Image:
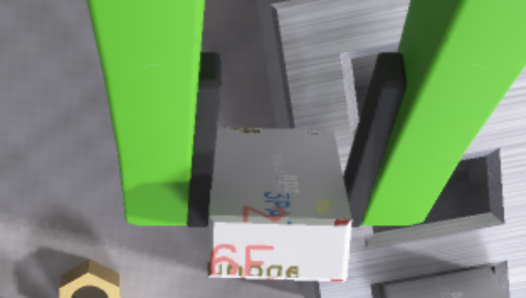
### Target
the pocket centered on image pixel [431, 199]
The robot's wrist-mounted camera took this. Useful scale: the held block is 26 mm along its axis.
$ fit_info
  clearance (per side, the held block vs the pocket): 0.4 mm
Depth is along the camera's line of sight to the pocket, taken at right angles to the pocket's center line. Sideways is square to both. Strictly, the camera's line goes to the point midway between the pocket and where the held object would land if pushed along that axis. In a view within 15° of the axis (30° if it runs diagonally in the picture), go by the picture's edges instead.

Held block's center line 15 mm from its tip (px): (275, 205)

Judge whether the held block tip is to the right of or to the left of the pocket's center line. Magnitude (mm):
15.5 mm left

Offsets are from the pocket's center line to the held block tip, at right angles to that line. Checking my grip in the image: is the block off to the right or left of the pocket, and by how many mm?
Left, 15.5 mm
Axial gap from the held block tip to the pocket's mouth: 2.7 mm
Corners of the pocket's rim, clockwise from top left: (368, 182), (489, 159), (493, 216), (375, 238)
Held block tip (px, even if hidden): (272, 154)
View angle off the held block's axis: 21.9°

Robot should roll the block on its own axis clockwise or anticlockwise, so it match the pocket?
anticlockwise
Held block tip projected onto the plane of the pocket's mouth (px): (270, 146)

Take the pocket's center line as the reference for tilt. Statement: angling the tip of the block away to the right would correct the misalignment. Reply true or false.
false

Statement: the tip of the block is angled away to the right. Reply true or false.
true
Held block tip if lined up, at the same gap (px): (436, 208)
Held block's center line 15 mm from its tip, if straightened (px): (285, 204)

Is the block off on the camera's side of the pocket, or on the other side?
the camera's side
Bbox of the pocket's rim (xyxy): [368, 159, 493, 238]
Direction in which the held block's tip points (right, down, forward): [0.07, -0.45, 0.89]
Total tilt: 4.4°
